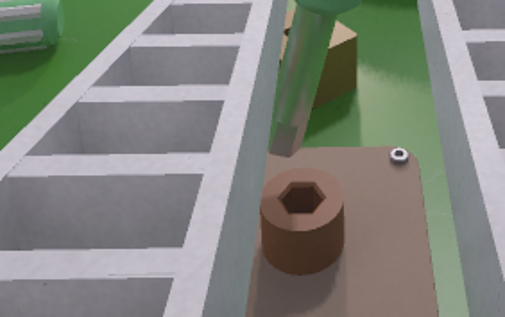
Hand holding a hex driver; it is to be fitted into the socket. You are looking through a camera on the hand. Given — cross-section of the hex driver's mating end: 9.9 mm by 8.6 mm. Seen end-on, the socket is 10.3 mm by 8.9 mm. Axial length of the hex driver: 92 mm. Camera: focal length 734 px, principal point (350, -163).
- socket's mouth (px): (301, 197)
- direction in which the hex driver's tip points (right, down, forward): [-0.25, 0.93, 0.27]
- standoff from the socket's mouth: 10.6 mm
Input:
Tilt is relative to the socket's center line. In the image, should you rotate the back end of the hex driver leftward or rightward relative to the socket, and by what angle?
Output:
Leftward, 15°
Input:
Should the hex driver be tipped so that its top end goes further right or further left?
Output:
left
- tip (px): (280, 145)
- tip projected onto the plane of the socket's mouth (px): (282, 181)
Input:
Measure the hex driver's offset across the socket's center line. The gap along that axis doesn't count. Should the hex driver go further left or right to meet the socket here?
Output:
right
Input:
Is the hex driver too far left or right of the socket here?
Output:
left
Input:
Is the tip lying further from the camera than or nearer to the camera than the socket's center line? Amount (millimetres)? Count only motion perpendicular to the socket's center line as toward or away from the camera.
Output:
further, 6.2 mm
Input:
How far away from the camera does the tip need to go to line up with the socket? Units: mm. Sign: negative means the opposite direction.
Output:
-6.2
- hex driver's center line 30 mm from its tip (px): (308, 41)
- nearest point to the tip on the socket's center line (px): (300, 161)
